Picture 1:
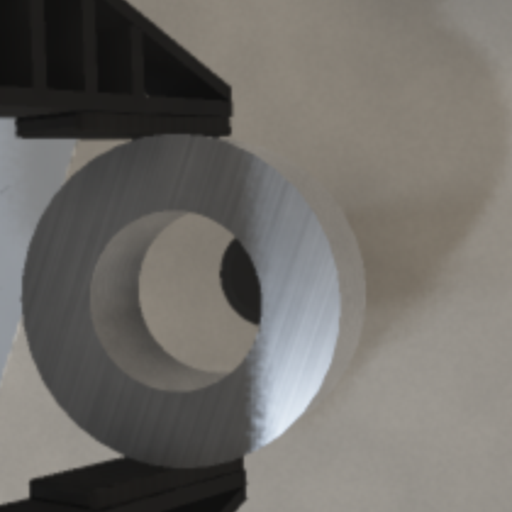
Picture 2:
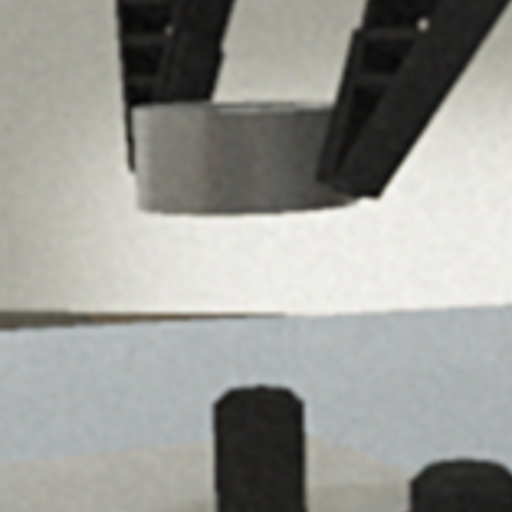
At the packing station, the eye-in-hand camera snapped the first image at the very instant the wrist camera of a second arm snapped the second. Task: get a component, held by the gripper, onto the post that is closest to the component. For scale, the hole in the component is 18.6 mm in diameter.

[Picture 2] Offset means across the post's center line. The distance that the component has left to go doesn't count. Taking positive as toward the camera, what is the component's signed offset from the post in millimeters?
+0.7 mm

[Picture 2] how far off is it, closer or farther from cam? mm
closer, 0.7 mm

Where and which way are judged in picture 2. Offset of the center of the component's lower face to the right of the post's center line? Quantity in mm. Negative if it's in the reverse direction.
-0.8
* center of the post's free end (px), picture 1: (267, 275)
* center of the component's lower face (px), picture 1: (215, 290)
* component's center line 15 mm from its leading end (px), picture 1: (175, 300)
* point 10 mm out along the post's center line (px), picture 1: (248, 280)
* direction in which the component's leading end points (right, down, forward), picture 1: [0.33, -0.02, 0.94]
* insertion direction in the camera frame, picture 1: [0.33, -0.02, 0.94]
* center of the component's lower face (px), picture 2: (248, 206)
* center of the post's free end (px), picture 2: (258, 390)
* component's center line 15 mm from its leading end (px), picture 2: (245, 108)
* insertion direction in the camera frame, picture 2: [0.03, 0.99, 0.12]
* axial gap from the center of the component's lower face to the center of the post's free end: 28.8 mm
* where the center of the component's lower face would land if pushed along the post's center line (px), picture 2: (253, 391)
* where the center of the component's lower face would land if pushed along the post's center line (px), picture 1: (274, 276)
